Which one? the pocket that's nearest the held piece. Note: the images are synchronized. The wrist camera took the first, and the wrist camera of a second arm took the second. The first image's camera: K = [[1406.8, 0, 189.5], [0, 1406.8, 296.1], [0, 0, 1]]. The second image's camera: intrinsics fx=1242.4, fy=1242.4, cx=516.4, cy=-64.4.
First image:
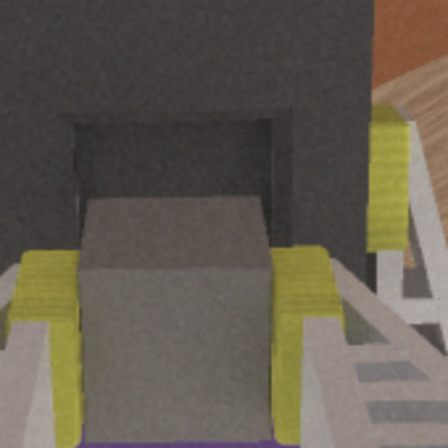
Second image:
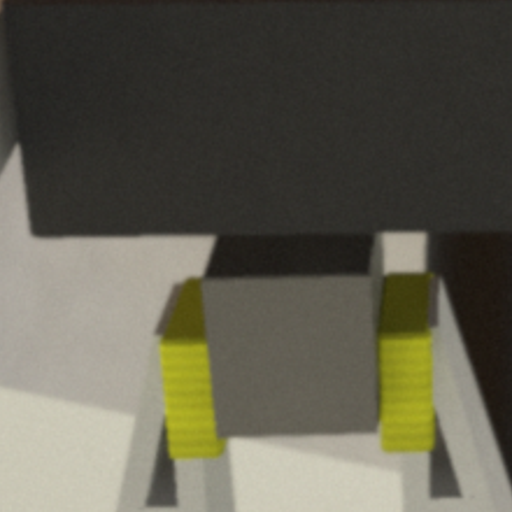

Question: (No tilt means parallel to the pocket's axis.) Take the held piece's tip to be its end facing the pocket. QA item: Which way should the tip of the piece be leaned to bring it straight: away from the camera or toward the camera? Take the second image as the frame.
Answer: The tip should be leaned 3° away from the camera.
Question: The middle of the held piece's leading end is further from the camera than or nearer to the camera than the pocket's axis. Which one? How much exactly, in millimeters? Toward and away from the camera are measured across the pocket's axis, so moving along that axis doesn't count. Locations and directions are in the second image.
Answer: nearer, 2 mm
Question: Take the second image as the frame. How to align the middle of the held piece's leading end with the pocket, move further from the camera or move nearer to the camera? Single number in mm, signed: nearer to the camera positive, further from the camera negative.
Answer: -2
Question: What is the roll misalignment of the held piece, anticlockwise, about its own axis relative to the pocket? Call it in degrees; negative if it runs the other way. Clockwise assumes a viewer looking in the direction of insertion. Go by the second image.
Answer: -1
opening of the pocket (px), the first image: (176, 221)
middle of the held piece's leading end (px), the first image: (175, 276)
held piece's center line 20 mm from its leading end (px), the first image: (176, 349)
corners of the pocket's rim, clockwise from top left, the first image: (70, 129), (275, 123), (275, 308), (82, 314)
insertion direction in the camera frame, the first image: [-0.02, -0.42, 0.91]
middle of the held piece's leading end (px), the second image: (296, 230)
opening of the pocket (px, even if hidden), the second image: (291, 133)
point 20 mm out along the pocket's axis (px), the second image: (300, 283)
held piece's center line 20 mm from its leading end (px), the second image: (305, 369)
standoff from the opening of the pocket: 12 mm
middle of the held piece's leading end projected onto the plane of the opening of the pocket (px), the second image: (291, 140)
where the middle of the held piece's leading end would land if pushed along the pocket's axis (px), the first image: (174, 236)
